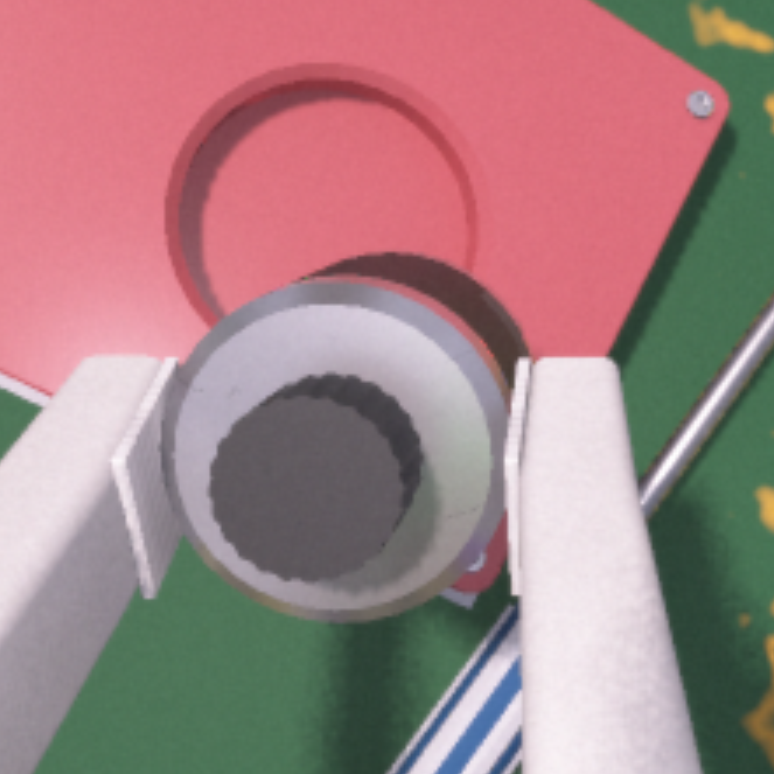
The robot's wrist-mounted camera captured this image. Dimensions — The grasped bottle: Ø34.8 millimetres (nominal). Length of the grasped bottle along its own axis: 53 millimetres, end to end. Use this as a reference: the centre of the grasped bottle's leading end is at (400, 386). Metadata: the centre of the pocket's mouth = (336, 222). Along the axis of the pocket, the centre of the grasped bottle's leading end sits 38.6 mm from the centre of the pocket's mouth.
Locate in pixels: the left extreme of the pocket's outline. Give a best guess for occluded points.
(179, 215)
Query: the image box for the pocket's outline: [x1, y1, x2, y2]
[179, 76, 480, 368]
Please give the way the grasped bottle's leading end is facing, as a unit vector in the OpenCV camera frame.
[-0.06, -0.15, 0.99]
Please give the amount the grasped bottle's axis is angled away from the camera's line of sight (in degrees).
14 degrees
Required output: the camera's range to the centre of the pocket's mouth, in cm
22.5 cm
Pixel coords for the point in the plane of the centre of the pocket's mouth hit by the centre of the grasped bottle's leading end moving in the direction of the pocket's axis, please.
(356, 388)
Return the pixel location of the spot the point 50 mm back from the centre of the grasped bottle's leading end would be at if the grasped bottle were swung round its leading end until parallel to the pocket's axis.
(494, 381)
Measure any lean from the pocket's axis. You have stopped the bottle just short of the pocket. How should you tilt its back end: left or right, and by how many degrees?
Right, 19°
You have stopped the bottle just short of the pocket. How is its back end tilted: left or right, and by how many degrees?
Left, 19°
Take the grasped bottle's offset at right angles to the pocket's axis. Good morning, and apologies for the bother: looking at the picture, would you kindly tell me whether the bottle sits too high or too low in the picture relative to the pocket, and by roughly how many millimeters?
Too low, by 25 mm
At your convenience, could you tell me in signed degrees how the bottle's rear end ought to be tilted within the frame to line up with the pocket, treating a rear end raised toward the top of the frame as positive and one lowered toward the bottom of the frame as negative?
+11°
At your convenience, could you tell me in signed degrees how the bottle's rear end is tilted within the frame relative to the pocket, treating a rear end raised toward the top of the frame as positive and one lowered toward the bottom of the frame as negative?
-11°
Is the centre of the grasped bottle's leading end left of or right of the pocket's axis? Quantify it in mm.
Right, 3 mm
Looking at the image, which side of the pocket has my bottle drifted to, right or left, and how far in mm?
Right, 3 mm
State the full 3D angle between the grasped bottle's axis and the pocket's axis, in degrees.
22 degrees
